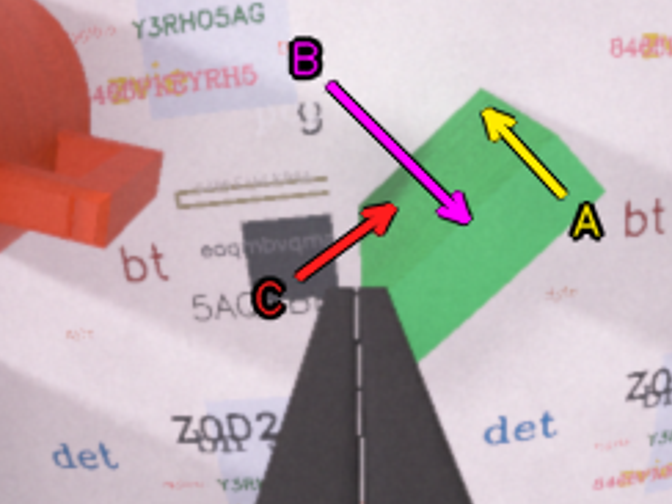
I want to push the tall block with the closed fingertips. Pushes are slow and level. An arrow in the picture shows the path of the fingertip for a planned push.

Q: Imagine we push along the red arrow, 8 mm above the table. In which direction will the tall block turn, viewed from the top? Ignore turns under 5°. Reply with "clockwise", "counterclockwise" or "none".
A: none
